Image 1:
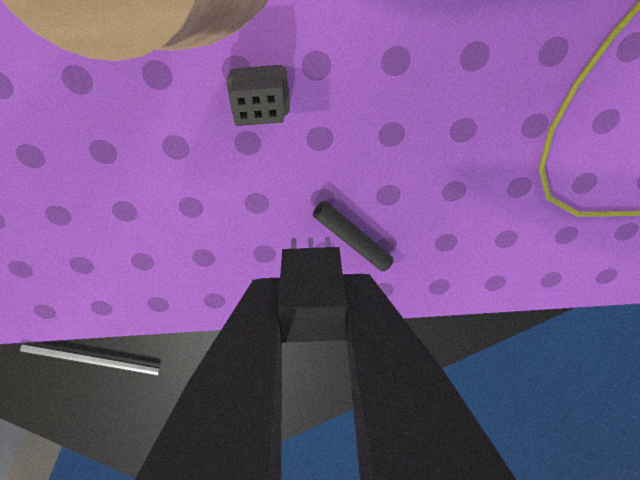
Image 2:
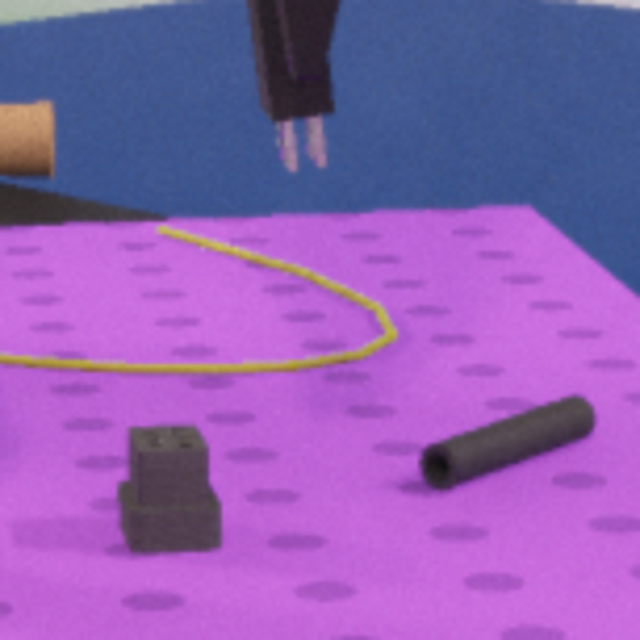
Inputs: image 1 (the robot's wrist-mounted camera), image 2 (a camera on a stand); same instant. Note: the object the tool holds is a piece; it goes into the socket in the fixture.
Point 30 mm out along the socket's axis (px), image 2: x=164, y=269
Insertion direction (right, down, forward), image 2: [0.01, 0.93, 0.37]
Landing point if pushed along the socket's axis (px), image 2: x=304, y=408
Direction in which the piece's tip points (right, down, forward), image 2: [0.13, 0.91, 0.39]
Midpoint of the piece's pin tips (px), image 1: x=311, y=246
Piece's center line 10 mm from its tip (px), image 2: x=296, y=106
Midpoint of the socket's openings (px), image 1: x=257, y=107
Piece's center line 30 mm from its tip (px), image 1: x=312, y=309
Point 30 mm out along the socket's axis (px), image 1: x=251, y=147
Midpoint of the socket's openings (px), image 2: x=167, y=437
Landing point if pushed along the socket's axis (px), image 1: x=307, y=173

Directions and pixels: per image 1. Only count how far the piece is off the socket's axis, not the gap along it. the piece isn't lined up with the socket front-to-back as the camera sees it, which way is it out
back, away from the camera

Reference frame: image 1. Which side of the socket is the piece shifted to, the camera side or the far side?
The far side, 25 mm.

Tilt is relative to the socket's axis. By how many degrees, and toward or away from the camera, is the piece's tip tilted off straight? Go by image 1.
6.6 degrees, away from the camera.
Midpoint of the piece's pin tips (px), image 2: x=303, y=162
